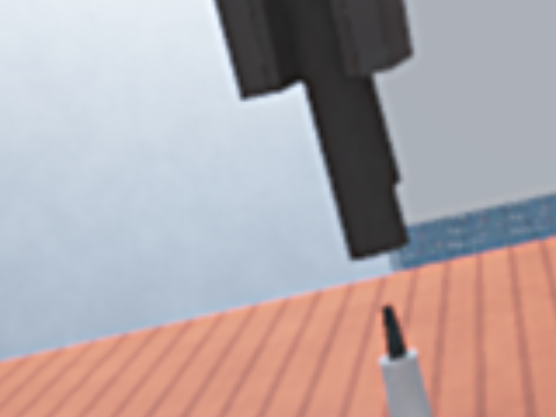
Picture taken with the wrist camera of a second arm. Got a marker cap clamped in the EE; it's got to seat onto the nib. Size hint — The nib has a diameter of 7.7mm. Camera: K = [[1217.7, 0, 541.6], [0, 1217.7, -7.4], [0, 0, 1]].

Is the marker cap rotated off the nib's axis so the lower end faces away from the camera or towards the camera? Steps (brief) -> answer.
If it were straight, the marker cap would be seen about 78° from end-on
It's seen about 83° from end-on
Its top leans 83 - 78 = 5° away from the camera, so its lower end points towards the camera
So: Towards

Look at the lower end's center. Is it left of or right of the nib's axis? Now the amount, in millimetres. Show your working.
Lower end at (380, 252), nib at (387, 306)
Gap along the axis ≈ 8.7 mm
Pushed straight on, it lands at (390, 298)
Its miss has a component of 5.0 px right
Scale that way ≈ 5.59 px/mm
Offset = 5.0 / 5.59 = 0.9 mm
So: Right, 0.9 mm

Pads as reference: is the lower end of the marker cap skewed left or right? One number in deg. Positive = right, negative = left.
4

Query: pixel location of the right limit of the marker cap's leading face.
(410, 242)

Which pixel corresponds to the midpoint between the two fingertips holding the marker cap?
(331, 77)

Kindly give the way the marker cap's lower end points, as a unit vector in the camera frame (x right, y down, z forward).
[0.27, 0.96, -0.05]

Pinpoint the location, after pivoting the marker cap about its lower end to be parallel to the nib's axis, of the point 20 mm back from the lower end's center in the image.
(357, 145)
